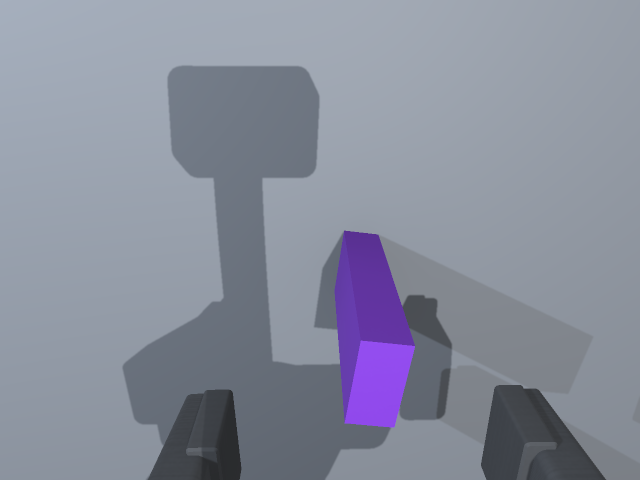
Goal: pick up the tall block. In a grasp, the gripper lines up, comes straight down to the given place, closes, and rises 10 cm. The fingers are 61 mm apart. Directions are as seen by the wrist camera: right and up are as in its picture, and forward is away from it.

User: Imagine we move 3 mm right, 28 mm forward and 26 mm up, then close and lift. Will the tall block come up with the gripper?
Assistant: Yes.
